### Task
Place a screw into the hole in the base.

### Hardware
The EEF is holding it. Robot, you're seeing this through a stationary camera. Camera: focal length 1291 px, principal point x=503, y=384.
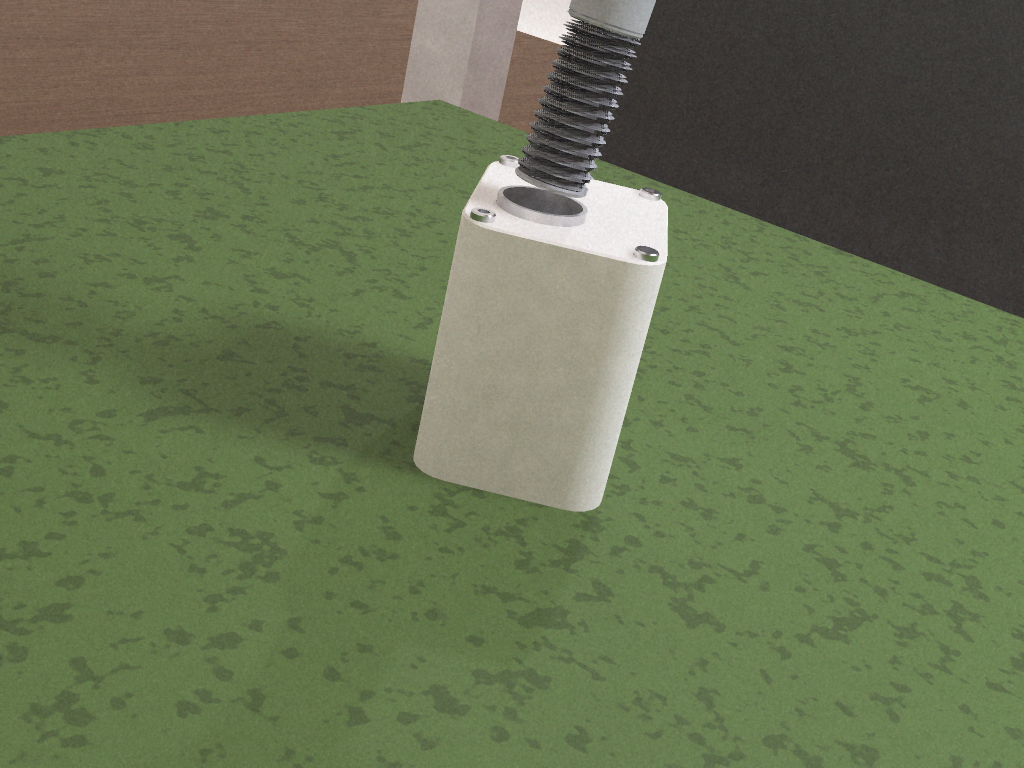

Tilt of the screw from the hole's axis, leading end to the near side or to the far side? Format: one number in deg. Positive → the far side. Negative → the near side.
-5
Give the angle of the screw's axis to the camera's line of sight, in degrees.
80°
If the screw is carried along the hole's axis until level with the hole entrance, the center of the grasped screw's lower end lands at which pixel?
x=546, y=200
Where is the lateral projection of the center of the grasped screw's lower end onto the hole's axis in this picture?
x=546, y=184
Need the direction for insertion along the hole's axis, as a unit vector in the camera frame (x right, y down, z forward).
[-0.20, 0.89, 0.40]
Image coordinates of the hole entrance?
x=543, y=200
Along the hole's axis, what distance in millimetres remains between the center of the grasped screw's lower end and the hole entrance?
4 mm
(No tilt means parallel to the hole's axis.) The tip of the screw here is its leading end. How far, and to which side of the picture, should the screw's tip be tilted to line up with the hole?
6° to the right
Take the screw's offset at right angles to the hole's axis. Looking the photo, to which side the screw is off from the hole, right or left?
Right
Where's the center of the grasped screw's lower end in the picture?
x=549, y=184
